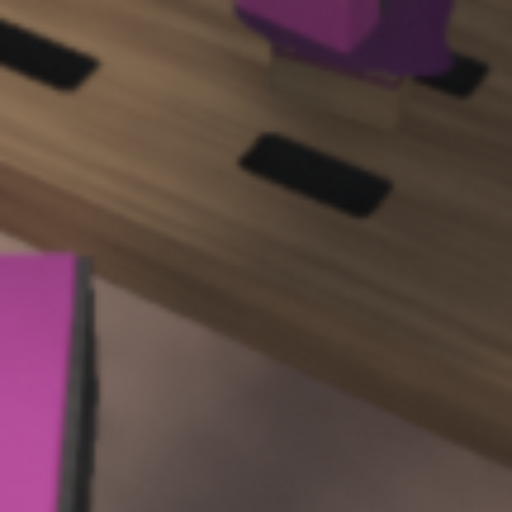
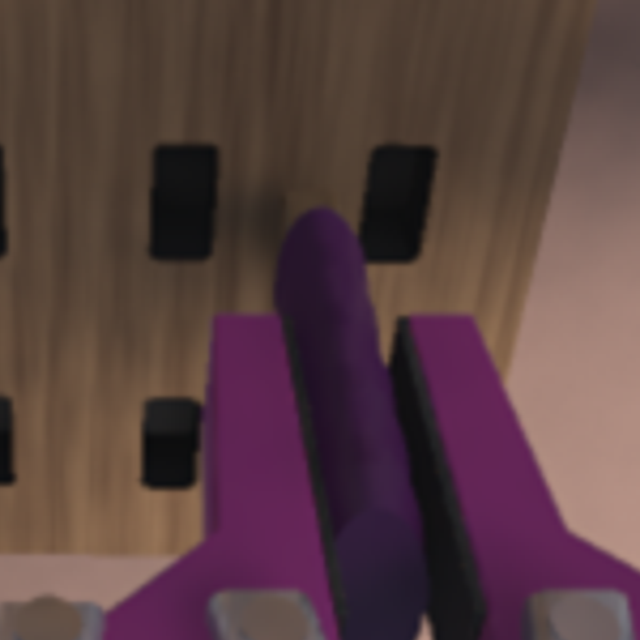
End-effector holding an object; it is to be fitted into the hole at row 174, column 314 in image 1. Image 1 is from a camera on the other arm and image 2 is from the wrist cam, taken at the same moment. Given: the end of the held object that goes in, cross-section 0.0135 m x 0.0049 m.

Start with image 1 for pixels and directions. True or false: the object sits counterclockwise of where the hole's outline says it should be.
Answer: True.

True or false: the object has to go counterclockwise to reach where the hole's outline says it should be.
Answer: False.

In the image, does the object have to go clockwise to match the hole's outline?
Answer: Yes.

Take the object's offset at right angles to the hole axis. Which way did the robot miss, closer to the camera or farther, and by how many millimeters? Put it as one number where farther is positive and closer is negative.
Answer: +8.1 mm

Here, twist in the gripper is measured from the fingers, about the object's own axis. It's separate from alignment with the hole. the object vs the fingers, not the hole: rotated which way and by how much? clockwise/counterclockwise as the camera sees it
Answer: counterclockwise, 8°

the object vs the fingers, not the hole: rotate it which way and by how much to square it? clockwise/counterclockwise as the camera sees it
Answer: clockwise, 8°

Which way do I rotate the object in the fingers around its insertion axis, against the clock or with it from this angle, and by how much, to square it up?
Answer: With the clock, 8°

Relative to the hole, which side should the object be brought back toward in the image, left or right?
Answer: Left

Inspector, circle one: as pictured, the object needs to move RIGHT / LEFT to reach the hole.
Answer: Left
